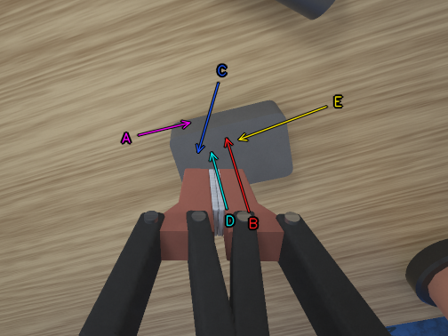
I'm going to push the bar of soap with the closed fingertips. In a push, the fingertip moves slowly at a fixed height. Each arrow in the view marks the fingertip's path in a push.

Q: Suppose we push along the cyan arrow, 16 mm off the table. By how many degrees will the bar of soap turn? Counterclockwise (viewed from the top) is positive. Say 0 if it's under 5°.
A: -26
